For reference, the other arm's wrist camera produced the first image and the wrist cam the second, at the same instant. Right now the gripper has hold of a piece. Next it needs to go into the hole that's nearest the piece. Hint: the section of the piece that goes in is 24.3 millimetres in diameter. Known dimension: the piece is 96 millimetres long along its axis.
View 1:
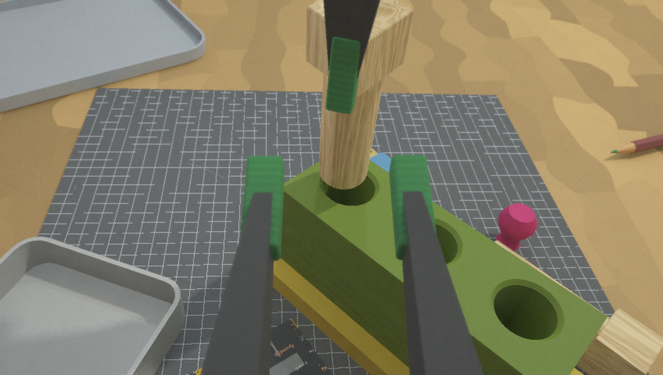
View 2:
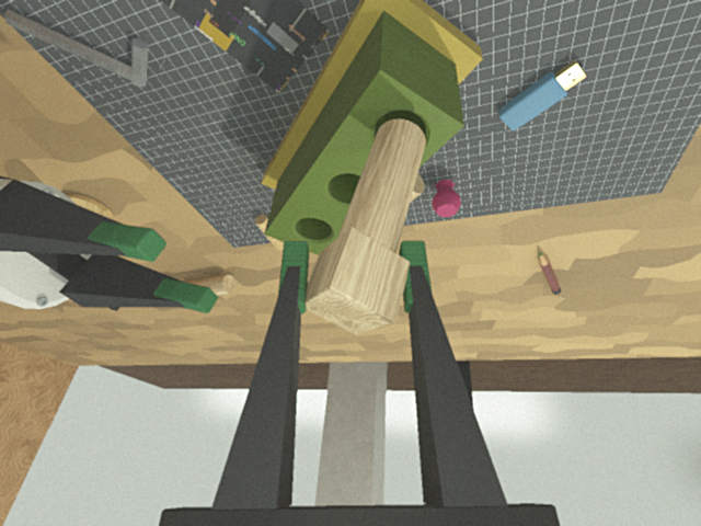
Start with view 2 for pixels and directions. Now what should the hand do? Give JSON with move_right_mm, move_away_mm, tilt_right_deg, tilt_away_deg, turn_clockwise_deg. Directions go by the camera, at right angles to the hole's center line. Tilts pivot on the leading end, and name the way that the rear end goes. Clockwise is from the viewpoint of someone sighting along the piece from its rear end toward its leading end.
{"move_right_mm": -0.5, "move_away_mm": 4.3, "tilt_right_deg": 12, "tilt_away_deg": 1, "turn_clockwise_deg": 0}
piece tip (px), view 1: (343, 169)
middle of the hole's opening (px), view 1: (349, 184)
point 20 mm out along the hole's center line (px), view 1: (353, 154)
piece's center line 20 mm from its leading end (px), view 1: (345, 144)
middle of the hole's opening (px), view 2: (399, 135)
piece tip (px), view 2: (400, 140)
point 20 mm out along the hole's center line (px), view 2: (399, 163)
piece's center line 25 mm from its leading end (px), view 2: (389, 176)
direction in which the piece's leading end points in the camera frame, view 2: [0.28, -0.82, 0.50]
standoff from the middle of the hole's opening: 9.1 mm
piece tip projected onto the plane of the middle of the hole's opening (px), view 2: (400, 128)
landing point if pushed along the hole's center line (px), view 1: (341, 182)
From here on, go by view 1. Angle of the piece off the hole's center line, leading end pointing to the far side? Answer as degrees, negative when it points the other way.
+12
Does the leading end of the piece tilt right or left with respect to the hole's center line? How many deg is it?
right, 1°
